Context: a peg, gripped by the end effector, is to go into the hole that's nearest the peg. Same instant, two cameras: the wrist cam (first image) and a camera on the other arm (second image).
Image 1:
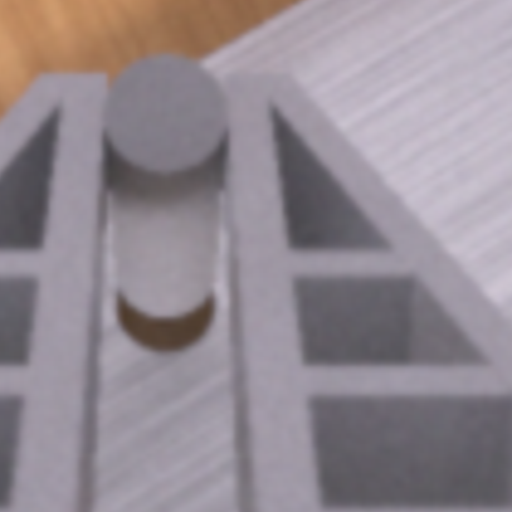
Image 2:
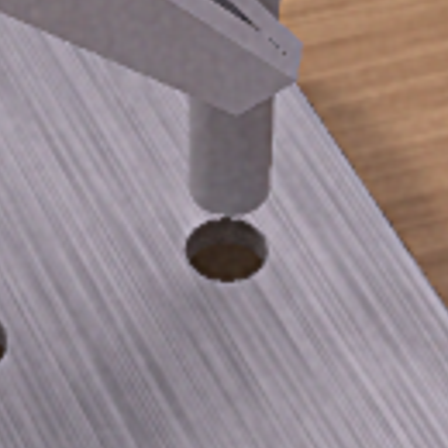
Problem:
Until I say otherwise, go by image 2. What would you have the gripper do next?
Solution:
It's lined up and straight, so push it straight in.
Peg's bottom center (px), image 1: (165, 267)
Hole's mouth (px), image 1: (165, 303)
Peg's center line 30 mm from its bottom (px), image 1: (165, 115)
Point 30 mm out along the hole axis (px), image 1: (165, 167)
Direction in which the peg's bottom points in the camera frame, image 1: [0.00, 0.36, 0.93]
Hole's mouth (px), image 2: (226, 249)
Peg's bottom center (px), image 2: (229, 185)
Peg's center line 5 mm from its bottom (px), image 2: (230, 146)
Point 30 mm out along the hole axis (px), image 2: (234, 12)
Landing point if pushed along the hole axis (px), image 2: (227, 249)
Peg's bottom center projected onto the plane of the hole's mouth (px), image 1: (165, 302)
